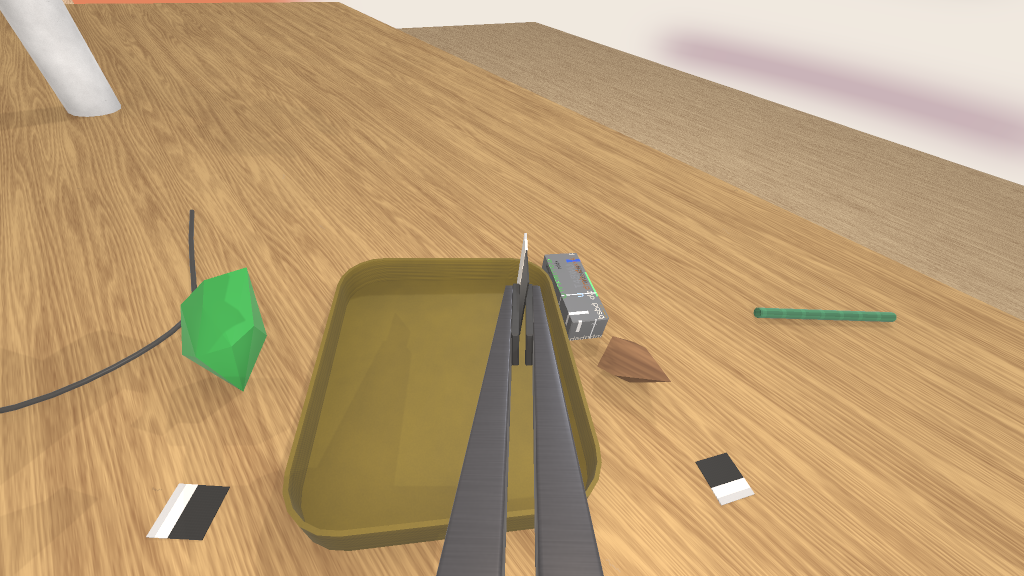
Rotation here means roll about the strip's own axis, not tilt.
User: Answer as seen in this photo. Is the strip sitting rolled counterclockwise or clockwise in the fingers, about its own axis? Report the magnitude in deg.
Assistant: clockwise, 6°
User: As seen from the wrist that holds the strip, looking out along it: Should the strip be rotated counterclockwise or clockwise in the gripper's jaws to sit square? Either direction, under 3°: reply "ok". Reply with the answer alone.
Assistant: counterclockwise
